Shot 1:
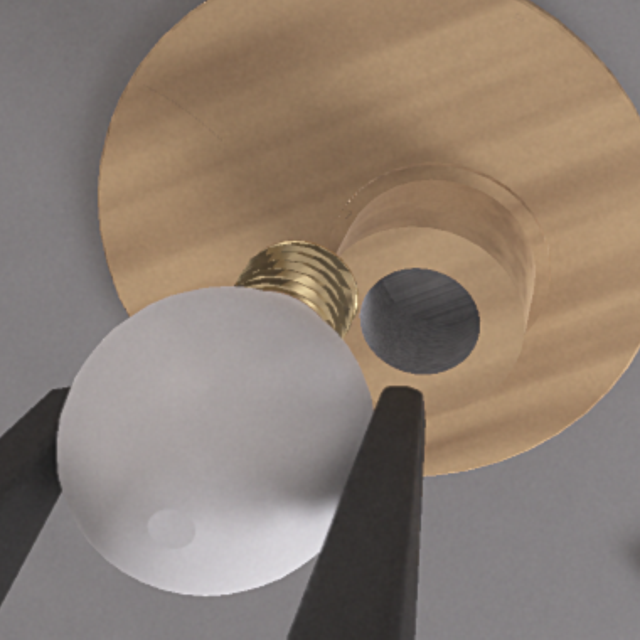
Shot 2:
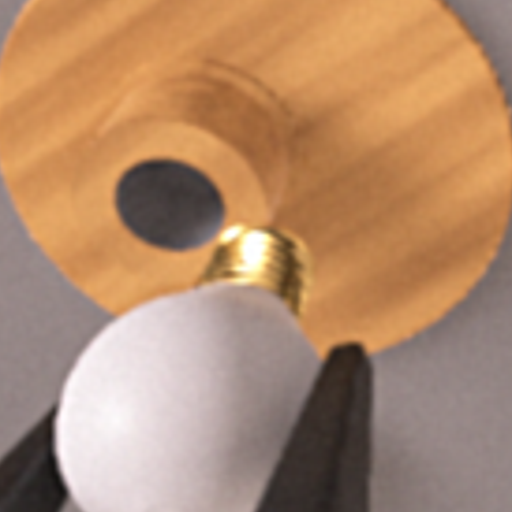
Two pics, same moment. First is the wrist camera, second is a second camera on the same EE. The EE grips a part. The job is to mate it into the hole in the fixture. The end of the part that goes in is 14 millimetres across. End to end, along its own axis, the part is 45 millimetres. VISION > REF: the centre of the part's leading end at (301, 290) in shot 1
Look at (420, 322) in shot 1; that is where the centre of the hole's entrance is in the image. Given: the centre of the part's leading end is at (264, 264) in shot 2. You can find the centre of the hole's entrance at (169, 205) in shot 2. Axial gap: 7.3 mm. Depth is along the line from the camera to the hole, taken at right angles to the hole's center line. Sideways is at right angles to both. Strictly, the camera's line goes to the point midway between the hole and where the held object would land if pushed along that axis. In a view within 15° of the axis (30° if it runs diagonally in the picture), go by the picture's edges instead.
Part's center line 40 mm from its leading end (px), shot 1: (191, 492)
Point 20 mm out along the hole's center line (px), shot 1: (389, 408)
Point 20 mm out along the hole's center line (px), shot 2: (122, 289)
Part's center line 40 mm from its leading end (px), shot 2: (178, 480)
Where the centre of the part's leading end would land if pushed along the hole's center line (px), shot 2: (276, 235)
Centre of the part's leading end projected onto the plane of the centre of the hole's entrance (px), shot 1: (316, 263)

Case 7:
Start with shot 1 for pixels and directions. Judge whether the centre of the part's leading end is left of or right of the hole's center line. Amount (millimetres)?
Left, 14.5 mm

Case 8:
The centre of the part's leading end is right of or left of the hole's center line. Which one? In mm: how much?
Left, 14.5 mm

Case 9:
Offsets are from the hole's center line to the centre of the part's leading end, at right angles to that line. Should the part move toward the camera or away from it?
away

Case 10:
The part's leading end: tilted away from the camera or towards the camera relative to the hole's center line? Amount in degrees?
0°
